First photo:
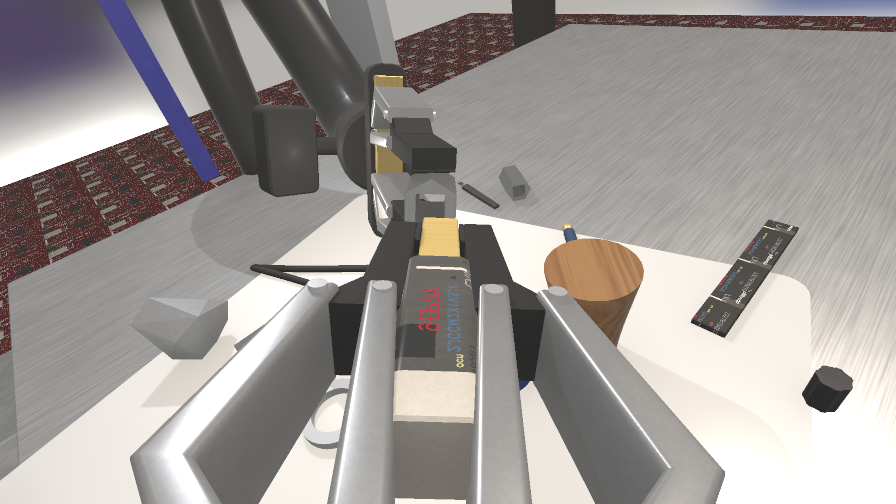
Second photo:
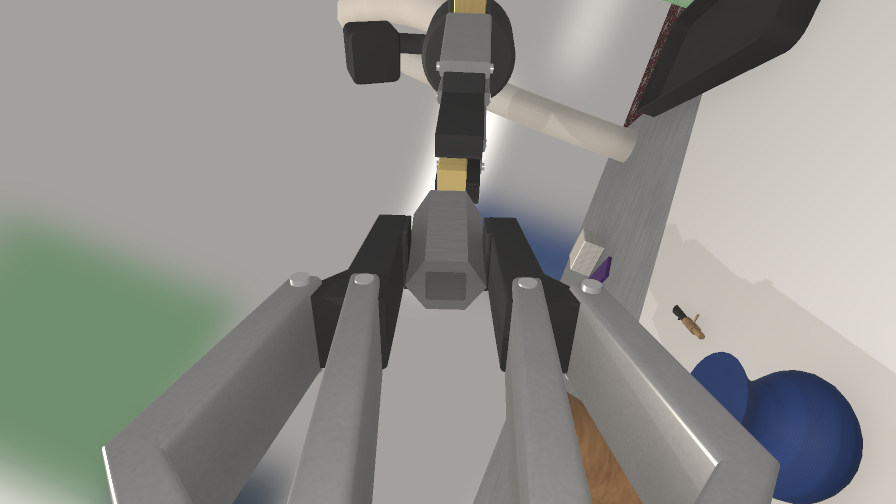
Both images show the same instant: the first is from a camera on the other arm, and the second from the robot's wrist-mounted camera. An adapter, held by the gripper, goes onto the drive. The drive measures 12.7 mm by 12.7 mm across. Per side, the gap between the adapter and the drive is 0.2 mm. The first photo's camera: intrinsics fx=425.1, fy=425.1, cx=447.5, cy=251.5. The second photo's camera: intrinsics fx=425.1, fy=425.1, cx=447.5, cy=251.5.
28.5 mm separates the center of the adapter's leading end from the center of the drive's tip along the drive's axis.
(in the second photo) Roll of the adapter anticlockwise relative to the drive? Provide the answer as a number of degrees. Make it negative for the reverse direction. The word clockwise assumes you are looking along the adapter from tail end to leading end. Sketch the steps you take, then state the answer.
Across its leading end, its midline runs from (415, 213) to (479, 215)
Matched to the drive, that would run from (415, 213) to (479, 215)
So it's rolled about 0°
So: 0

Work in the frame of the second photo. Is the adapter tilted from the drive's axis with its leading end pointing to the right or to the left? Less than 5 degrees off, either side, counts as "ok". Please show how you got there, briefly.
Leading end at (447, 214)
30 mm back along its center line: (446, 270)
If it were straight, that would be at (441, 270)
The difference has a component of 4.8 px to the right
At about 3.04 px/mm, that's 4.8 / 3.04 = 1.6 mm
Its tail end leans asin(1.6 / 30) = 3° that way, so its leading end points to the left
So: ok

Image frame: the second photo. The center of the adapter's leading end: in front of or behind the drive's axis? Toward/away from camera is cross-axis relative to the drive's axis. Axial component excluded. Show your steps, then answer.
The second photo: leading end at (447, 214), drive at (451, 183)
The first photo: leading end at (430, 208), drive at (440, 233)
Let g be the gap along the axis, d the offset away from the second photo's camera, and s the offset to the right in the second photo
s ≈ -0.1 mm
In the second photo it looks 12.0 mm out along the axis: 0.56 g + 0.83 d = 12.0
In the first photo it looks -4.7 mm across the axis (right is positive): 1.0 d + 0.07 s = -4.7
Solving: g = 28.4 mm, d = -4.7 mm
So: in front
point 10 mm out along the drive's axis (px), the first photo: (440, 224)
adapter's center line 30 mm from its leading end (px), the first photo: (432, 192)
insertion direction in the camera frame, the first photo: [0.00, 0.42, -0.91]
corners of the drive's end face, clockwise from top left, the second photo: (437, 169), (466, 171), (465, 195), (436, 194)
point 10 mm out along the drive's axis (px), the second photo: (450, 196)
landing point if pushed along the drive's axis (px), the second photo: (452, 173)
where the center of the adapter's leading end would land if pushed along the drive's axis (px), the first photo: (427, 233)
